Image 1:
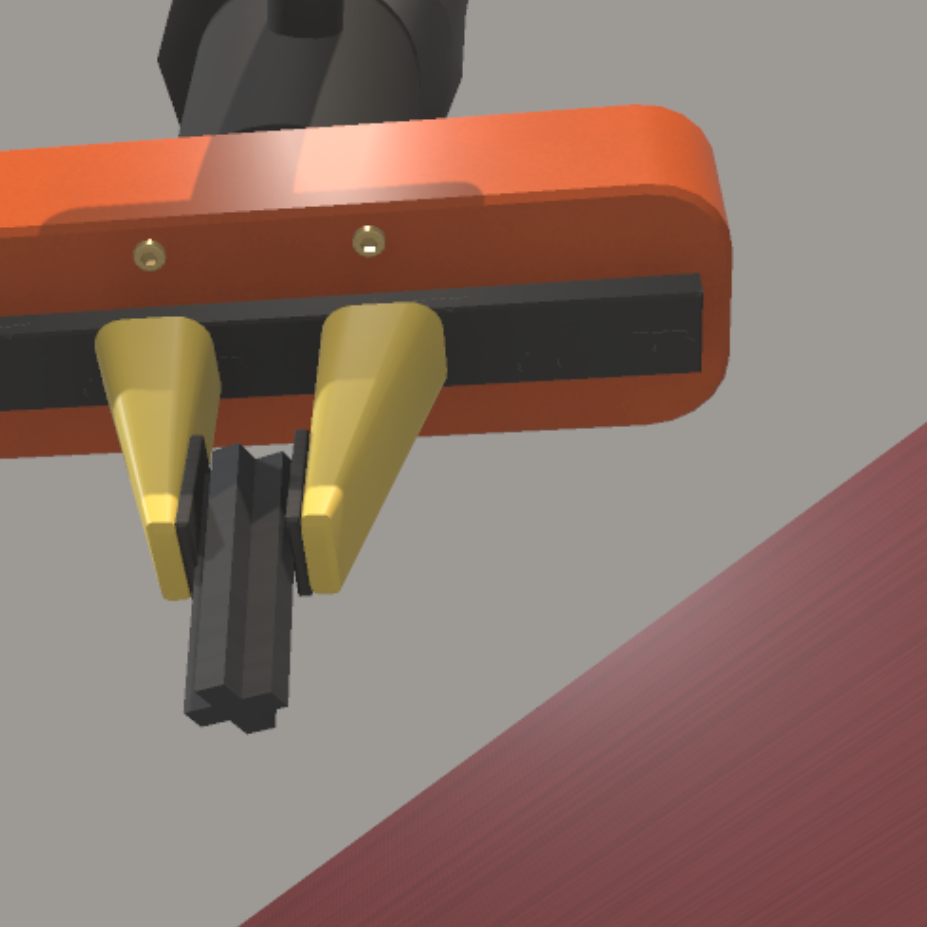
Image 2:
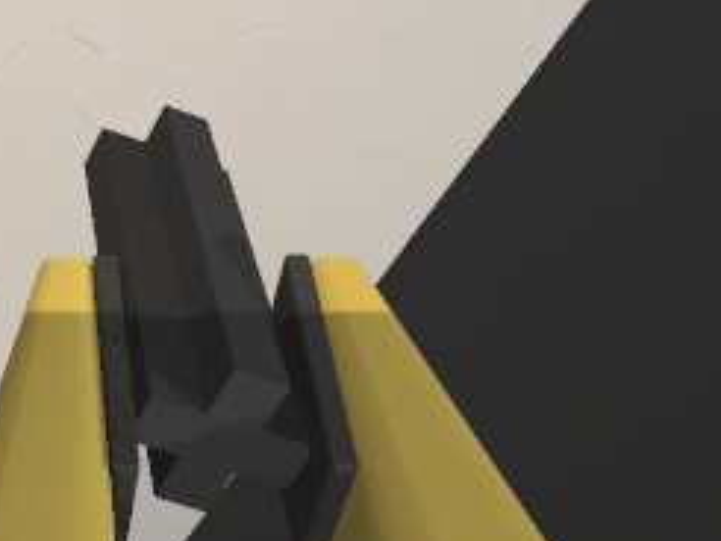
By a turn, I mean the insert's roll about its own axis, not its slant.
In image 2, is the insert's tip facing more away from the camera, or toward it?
away
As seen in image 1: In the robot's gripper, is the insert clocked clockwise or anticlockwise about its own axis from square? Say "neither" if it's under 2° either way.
anticlockwise
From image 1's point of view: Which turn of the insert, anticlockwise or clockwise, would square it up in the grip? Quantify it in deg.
clockwise, 21°
